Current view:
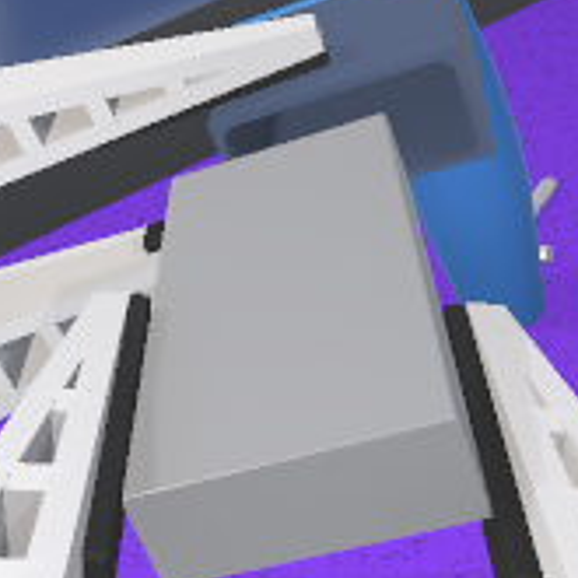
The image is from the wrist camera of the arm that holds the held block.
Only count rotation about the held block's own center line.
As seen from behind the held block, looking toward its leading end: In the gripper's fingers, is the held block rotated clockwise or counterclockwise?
Counterclockwise
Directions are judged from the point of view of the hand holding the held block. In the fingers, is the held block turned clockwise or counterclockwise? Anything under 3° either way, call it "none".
Counterclockwise
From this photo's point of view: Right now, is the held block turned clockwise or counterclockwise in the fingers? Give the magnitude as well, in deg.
Counterclockwise, 21°
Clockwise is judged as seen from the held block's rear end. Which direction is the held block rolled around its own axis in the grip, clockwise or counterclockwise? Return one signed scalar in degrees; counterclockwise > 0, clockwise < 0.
21
